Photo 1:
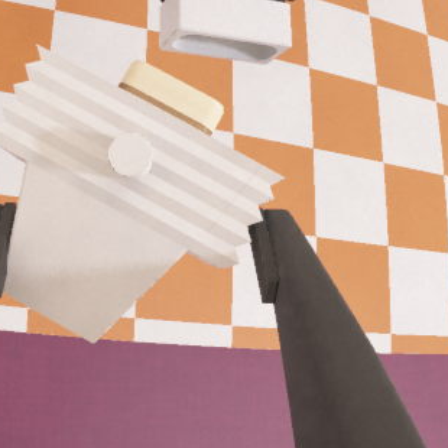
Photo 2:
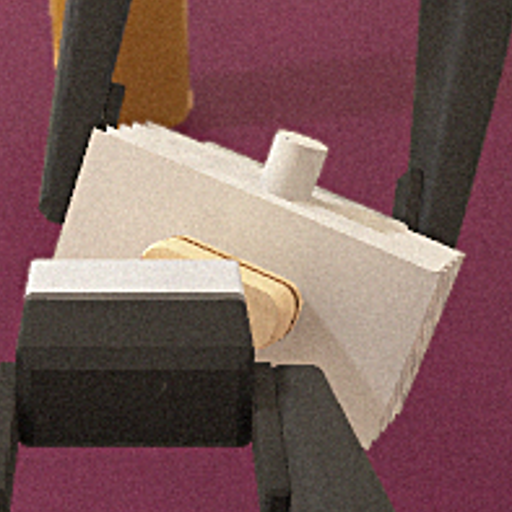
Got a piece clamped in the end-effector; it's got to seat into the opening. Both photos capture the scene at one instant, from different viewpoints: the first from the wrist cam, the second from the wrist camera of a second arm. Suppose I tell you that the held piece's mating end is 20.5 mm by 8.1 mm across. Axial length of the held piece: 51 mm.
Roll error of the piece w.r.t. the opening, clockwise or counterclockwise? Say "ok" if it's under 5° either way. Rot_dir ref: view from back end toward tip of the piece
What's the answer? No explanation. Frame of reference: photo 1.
counterclockwise
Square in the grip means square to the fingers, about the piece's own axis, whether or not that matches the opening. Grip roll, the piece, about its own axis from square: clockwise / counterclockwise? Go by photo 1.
counterclockwise
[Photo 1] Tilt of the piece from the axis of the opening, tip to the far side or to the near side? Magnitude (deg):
near side, 3°
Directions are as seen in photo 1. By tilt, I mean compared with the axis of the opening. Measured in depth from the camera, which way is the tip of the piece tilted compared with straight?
Toward the camera
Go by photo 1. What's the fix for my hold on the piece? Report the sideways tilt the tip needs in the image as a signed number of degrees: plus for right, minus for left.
-28°
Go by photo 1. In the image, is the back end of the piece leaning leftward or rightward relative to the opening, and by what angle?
Leftward, 28°
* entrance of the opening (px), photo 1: (225, 48)
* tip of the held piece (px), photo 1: (179, 85)
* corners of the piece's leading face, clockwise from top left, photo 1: (135, 56), (224, 104), (220, 112), (136, 67)
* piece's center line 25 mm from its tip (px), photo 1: (117, 196)
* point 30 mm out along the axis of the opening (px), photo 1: (227, 195)
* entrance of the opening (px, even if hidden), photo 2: (135, 304)
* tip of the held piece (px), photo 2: (205, 297)
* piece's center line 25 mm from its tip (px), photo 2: (270, 265)
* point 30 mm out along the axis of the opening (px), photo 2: (135, 211)
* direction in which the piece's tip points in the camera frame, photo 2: [-0.42, 0.16, -0.89]
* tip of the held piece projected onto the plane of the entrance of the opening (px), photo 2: (208, 326)
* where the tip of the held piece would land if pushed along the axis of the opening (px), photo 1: (179, 47)
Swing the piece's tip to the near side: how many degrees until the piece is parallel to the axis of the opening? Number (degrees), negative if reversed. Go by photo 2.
-16
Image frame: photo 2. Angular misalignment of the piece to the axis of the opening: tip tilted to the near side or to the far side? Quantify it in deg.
near side, 16°
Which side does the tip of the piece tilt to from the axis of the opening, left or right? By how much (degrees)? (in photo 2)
left, 24°
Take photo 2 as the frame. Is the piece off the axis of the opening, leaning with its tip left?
yes
